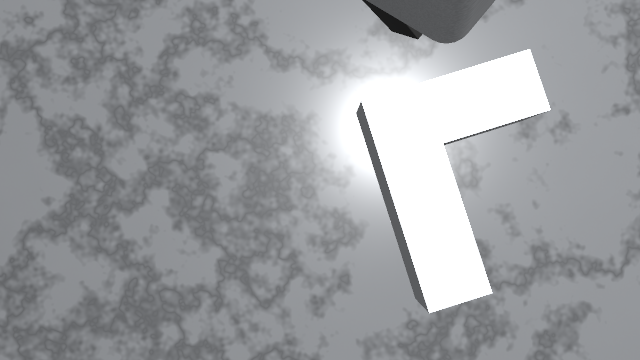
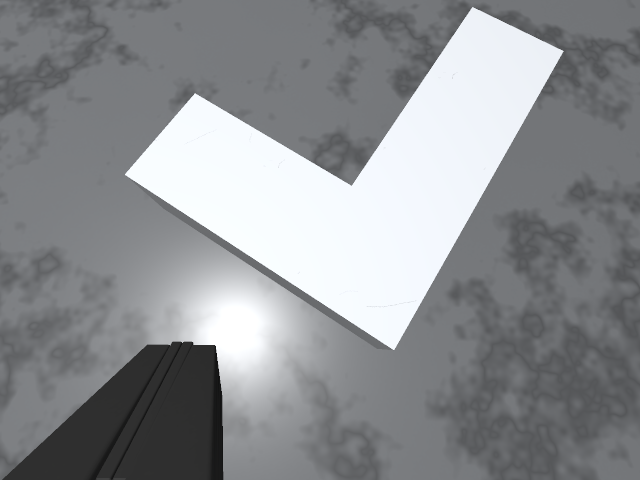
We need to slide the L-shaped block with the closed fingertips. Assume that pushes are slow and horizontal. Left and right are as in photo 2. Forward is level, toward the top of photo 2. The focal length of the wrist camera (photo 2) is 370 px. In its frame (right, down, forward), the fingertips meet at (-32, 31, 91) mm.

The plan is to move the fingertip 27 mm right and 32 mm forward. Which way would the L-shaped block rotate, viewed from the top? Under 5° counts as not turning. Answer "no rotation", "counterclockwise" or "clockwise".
no rotation

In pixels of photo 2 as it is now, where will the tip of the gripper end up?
(300, 240)

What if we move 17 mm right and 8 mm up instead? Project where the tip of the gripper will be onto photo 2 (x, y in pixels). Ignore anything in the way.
(250, 369)

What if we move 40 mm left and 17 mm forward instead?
(39, 297)
